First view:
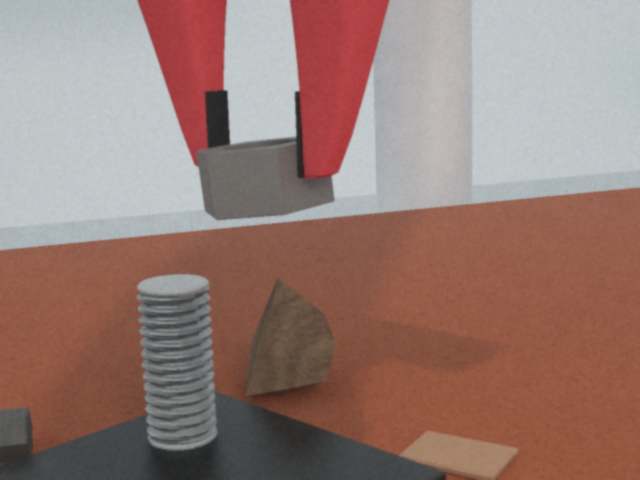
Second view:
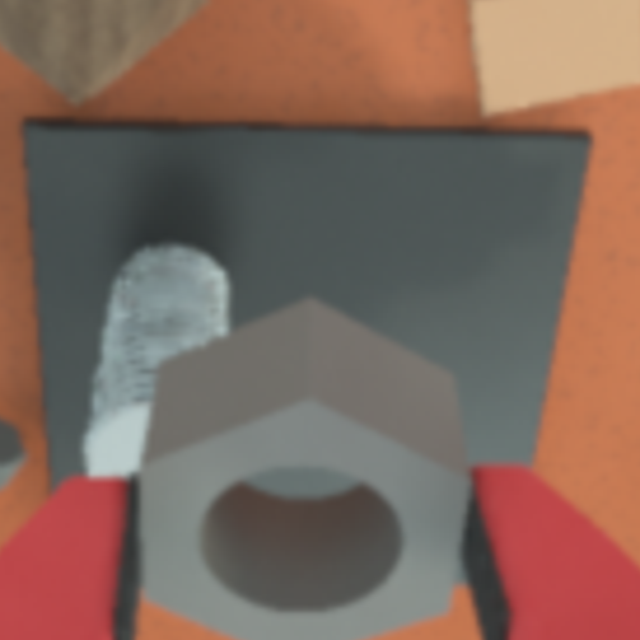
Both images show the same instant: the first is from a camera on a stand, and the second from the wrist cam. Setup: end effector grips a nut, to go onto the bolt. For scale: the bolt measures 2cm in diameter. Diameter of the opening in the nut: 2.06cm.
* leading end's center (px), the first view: (268, 207)
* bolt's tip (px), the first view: (172, 282)
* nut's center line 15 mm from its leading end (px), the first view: (261, 151)
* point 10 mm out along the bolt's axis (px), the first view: (170, 246)
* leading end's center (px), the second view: (302, 431)
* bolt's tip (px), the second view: (157, 461)
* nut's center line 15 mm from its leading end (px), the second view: (301, 528)
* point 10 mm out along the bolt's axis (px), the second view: (152, 511)
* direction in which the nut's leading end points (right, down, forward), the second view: [0.01, -0.52, 0.85]
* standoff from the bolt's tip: 20 mm
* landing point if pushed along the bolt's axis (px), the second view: (294, 337)
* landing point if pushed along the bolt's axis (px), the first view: (271, 277)
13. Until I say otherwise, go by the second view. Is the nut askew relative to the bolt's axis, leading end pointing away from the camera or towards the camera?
towards
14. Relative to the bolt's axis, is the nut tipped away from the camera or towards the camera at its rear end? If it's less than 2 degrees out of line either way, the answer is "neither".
away
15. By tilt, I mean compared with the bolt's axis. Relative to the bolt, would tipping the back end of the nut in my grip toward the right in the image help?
Yes
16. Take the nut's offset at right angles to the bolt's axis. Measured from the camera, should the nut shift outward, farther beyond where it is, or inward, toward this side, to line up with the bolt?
Outward
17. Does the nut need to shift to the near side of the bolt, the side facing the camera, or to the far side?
far
